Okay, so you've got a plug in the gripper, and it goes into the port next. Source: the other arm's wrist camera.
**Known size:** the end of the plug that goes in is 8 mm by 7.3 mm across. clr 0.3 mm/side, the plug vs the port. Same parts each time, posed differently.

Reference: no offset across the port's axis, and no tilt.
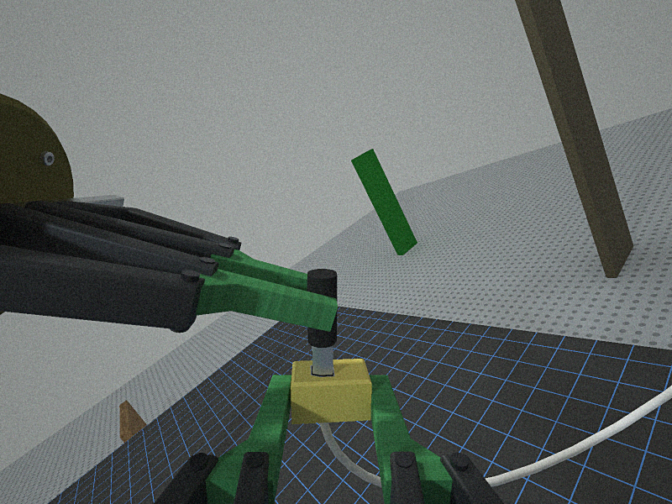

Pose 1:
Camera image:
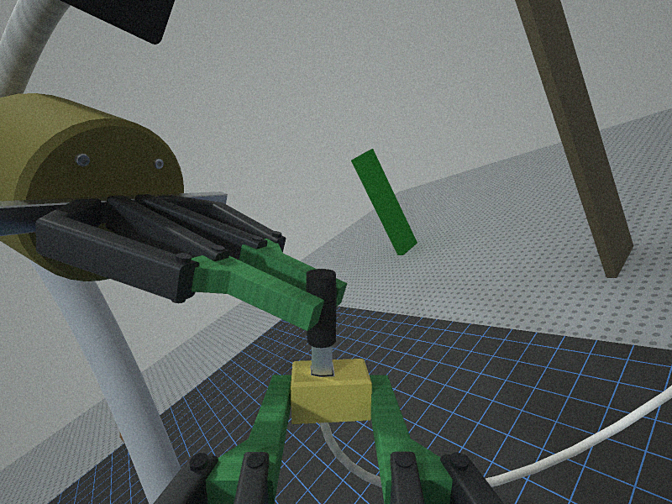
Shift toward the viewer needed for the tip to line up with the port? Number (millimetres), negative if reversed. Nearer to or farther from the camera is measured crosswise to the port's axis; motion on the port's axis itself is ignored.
-0.1
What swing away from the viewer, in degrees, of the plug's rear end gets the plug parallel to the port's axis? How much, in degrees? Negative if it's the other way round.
0
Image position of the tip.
[321, 369]
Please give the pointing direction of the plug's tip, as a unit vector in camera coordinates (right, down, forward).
[0.00, 0.98, 0.21]

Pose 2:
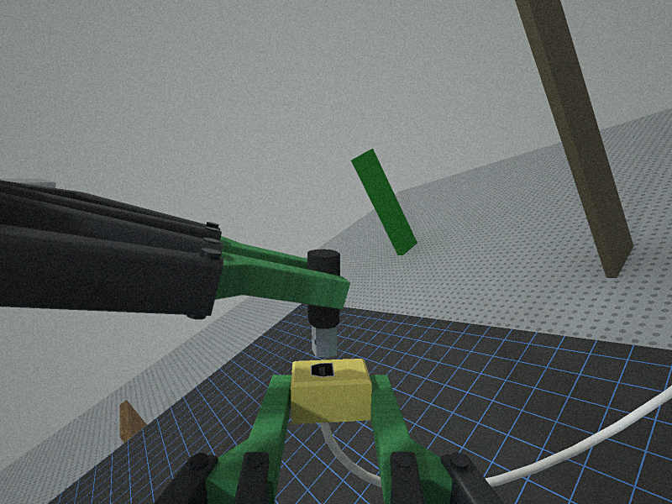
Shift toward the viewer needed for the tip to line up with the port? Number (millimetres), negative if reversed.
-1.3
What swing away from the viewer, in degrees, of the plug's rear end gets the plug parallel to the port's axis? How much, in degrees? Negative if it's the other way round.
0
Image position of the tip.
[323, 352]
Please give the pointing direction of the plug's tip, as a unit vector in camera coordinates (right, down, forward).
[-0.01, 0.98, 0.21]

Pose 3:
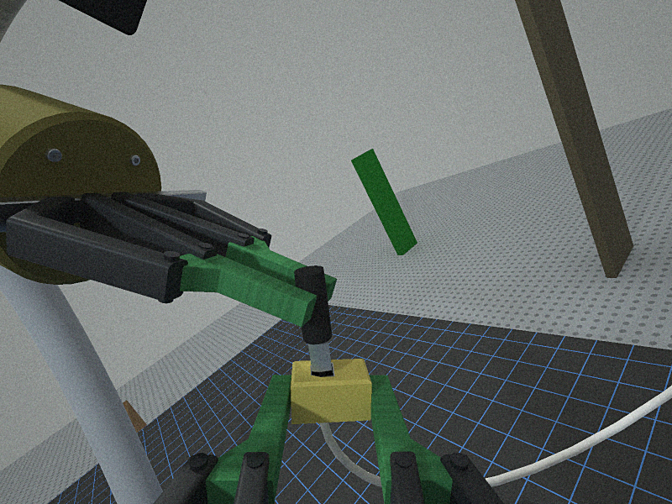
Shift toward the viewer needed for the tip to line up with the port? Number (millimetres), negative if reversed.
-0.1
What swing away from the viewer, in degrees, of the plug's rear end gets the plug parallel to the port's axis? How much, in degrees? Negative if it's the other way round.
-1
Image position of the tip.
[321, 366]
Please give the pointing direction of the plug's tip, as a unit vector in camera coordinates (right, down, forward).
[0.11, 0.97, 0.20]

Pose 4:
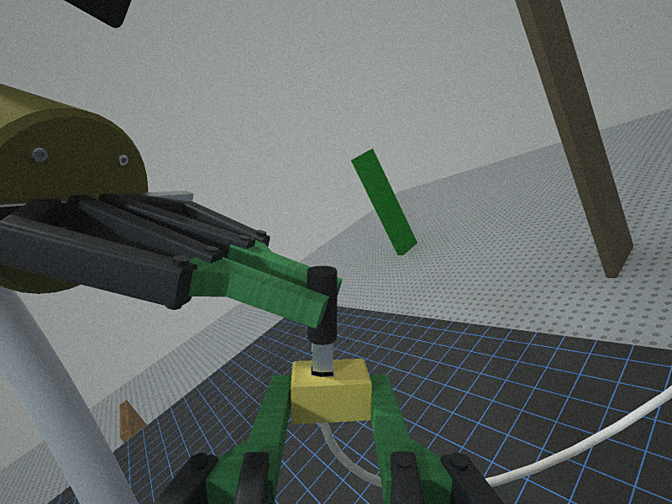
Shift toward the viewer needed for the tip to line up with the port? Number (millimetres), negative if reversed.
0.0
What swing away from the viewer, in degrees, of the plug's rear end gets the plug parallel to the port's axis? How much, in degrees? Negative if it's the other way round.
0
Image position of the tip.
[322, 366]
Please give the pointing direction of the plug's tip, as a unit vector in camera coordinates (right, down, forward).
[-0.01, 0.98, 0.22]

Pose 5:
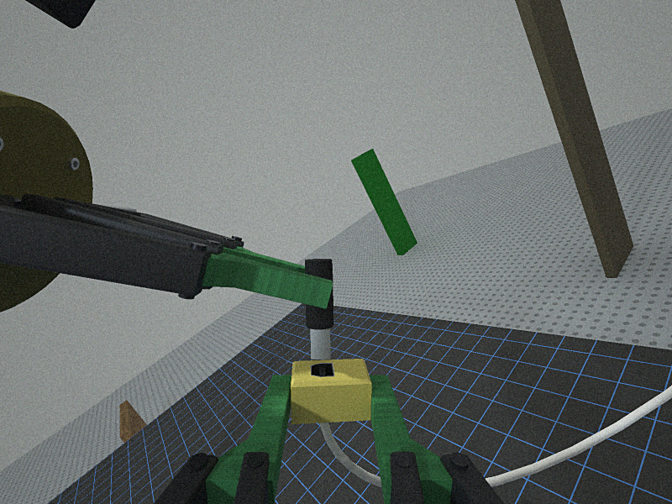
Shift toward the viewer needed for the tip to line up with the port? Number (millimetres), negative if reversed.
+4.4
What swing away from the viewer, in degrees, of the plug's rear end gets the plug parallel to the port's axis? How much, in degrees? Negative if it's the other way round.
-10
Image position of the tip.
[320, 356]
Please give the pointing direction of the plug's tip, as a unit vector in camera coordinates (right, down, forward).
[0.02, 1.00, 0.04]
